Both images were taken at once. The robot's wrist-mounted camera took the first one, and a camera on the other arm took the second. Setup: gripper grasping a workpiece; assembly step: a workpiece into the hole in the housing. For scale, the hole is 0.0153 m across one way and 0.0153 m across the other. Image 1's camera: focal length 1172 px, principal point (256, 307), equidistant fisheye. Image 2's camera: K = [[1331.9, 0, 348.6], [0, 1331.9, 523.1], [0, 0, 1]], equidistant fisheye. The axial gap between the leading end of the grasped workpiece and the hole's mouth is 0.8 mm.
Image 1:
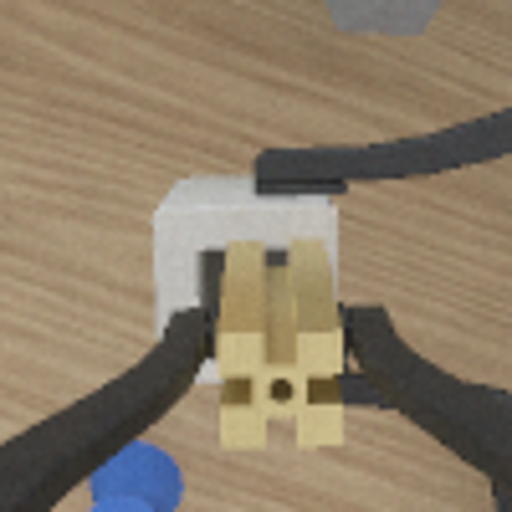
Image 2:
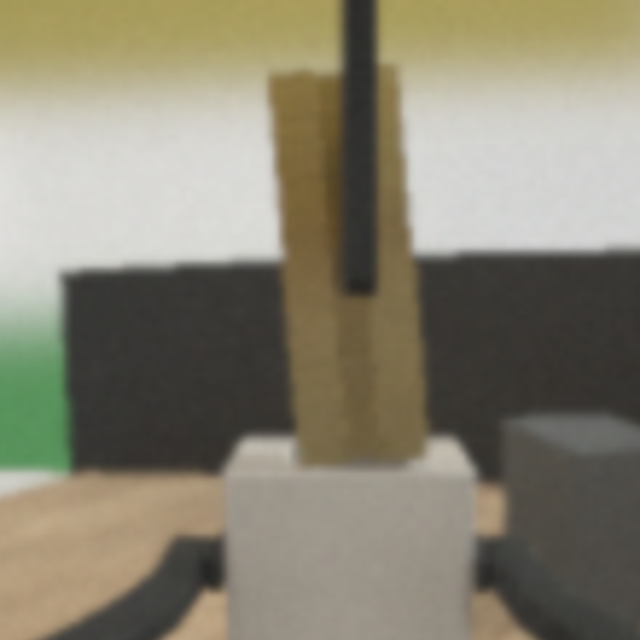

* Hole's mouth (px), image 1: (246, 296)
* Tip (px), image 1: (276, 285)
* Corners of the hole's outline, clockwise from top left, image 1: (196, 249), (293, 247), (295, 341), (200, 343)
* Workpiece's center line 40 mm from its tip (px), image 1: (280, 374)
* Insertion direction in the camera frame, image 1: [0.01, -0.22, 0.98]
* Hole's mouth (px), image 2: (349, 454)
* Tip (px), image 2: (363, 453)
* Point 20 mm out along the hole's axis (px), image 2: (349, 293)
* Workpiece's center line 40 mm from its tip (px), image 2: (336, 123)
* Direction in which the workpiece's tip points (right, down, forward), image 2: [0.08, 0.98, 0.19]
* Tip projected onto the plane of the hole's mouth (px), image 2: (363, 459)
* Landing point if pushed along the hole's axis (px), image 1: (276, 284)

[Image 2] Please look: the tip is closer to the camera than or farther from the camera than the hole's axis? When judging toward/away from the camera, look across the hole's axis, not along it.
Closer

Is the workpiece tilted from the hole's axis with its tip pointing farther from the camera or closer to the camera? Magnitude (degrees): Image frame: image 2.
Farther, 0.4°

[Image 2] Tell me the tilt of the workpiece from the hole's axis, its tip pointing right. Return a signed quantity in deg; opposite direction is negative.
+4.6

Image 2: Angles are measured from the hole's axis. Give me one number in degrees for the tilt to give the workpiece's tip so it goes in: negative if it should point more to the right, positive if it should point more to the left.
+4.6°

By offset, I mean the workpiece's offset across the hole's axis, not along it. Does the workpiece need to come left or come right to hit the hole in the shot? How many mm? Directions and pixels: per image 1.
Left, 4.8 mm

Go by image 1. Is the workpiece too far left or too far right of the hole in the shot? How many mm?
Right, 4.8 mm
